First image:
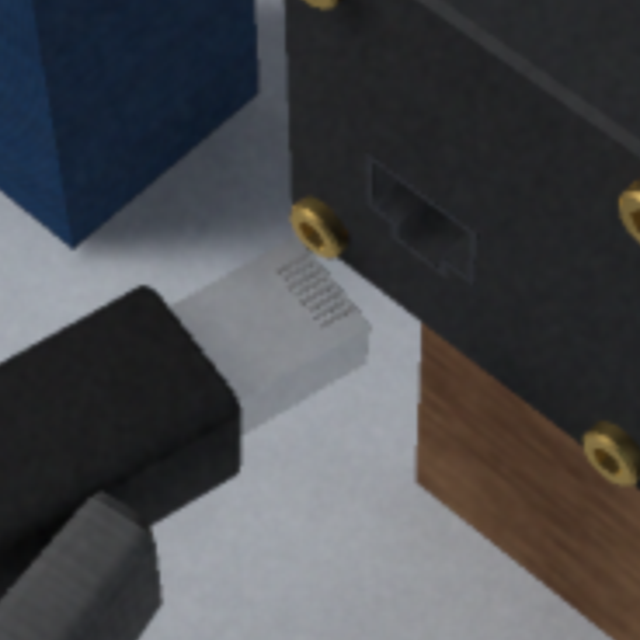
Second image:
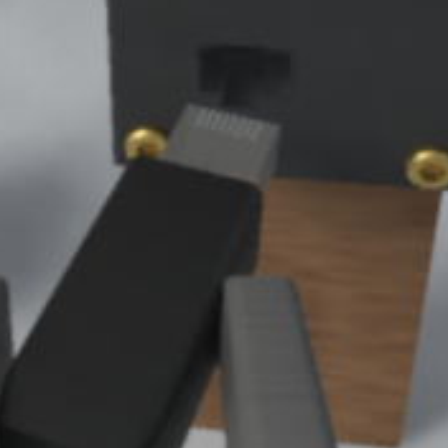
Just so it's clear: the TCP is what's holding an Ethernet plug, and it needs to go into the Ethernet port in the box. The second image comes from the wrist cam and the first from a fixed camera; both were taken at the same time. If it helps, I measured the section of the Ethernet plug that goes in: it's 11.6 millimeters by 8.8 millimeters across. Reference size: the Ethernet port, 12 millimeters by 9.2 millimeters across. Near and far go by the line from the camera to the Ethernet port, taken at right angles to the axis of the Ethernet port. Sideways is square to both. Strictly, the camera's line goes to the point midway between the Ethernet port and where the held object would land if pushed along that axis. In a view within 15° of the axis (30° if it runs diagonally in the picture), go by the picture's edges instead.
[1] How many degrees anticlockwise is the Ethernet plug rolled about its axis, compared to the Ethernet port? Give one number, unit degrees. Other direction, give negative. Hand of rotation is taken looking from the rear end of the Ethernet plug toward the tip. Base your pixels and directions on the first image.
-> -2
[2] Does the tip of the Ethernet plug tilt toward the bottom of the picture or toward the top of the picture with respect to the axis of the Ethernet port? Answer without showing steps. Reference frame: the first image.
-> Down
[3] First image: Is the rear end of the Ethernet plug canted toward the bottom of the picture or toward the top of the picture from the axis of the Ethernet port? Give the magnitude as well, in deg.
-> Up, 12 degrees
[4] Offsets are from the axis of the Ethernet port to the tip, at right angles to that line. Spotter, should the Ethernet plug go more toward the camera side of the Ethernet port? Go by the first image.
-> Yes
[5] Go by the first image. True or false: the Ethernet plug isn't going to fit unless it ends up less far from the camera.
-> True
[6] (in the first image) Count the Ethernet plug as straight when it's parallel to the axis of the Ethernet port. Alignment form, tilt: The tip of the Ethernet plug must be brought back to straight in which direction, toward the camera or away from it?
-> The tip must be brought back 4° away from the camera.
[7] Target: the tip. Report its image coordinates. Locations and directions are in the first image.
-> (333, 298)
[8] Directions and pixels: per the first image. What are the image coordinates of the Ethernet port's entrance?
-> (420, 218)
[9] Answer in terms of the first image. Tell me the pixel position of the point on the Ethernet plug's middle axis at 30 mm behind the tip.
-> (50, 460)
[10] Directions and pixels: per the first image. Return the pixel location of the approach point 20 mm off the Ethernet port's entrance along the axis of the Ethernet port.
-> (272, 354)
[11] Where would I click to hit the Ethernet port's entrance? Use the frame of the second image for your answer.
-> (242, 73)
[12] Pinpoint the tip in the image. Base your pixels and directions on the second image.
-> (232, 134)
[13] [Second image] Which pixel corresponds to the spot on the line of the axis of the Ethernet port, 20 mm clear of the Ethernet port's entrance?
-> (230, 174)
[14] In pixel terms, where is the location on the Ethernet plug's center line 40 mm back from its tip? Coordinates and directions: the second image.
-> (115, 372)
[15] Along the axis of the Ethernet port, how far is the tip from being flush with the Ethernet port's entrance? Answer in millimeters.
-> 11 mm
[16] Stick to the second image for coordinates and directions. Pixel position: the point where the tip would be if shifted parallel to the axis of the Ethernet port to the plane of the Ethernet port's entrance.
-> (239, 79)
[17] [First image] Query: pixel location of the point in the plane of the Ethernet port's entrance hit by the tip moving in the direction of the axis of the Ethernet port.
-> (417, 222)
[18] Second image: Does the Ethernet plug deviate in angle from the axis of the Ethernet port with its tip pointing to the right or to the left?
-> Right
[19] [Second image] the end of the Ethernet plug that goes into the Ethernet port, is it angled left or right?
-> right
